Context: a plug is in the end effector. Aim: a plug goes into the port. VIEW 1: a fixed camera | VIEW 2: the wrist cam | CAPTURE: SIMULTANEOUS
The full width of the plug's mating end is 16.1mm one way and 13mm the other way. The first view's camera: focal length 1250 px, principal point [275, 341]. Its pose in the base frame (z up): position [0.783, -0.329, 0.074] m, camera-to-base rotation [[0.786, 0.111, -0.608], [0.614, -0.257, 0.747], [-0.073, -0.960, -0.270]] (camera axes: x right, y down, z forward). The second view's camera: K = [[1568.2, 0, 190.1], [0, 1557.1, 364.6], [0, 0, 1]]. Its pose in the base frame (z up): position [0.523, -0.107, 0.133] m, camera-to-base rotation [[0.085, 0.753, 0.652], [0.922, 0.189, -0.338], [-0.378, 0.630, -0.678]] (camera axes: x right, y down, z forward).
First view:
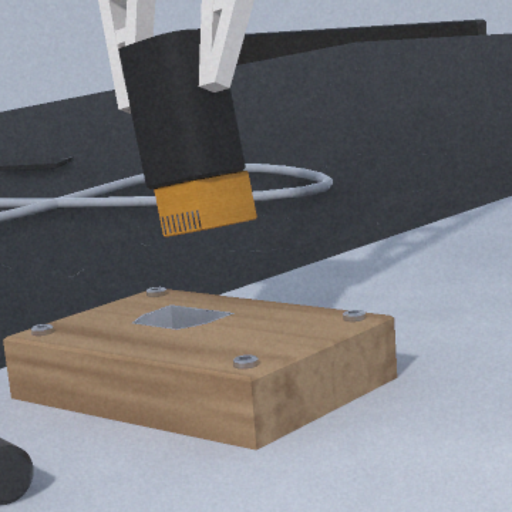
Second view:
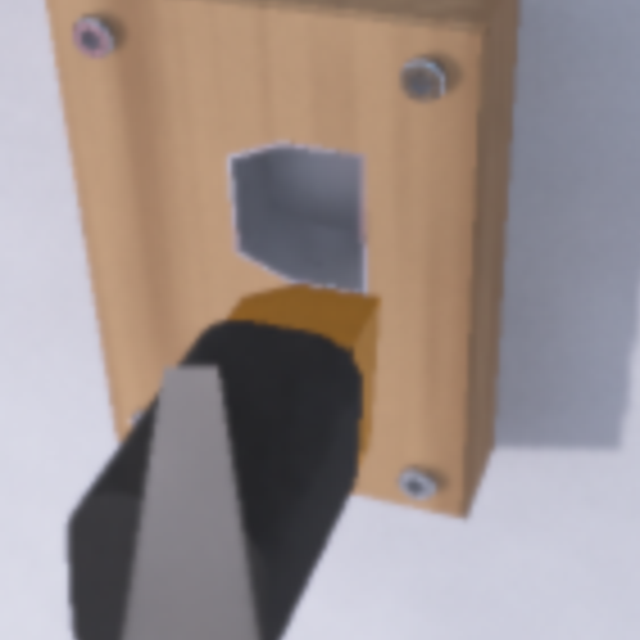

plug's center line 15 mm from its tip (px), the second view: [258, 444]
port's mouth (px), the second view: [297, 216]
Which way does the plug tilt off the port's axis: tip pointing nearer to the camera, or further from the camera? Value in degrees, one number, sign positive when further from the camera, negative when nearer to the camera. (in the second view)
11.1
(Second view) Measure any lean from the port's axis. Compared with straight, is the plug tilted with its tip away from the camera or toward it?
It's tilted with its tip away from the camera.
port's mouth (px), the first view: [178, 317]
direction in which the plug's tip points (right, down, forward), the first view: [0.19, 0.97, 0.11]
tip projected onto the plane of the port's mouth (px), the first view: [213, 311]
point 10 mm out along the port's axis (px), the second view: [263, 274]
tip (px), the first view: [206, 228]
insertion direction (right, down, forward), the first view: [0.07, 0.96, 0.27]
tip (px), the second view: [308, 359]
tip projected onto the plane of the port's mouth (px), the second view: [363, 254]
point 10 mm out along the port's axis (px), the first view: [173, 268]
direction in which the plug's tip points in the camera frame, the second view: [0.34, -0.48, 0.81]
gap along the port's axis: 16.9 mm
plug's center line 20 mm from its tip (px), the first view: [186, 128]
